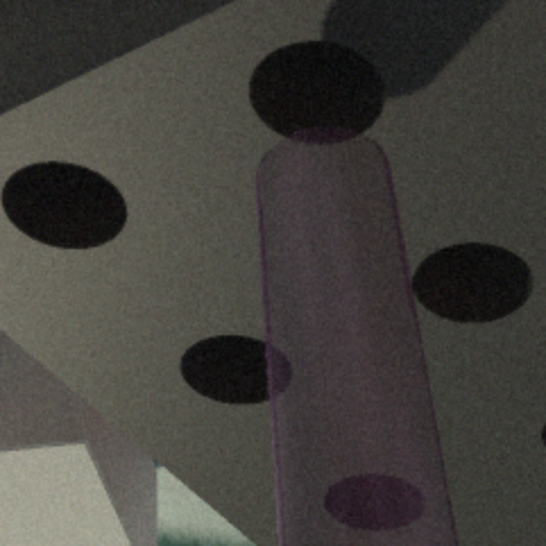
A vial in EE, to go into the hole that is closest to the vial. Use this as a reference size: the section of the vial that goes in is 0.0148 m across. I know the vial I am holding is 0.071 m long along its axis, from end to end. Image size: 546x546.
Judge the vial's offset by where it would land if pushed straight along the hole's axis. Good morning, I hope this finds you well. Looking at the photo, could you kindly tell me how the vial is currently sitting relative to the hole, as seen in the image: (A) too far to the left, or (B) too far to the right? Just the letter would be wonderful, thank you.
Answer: B

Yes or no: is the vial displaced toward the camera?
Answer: No

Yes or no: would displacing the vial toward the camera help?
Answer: Yes

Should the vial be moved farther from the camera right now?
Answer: No

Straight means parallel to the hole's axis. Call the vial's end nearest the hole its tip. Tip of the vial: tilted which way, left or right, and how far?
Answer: 8° to the left
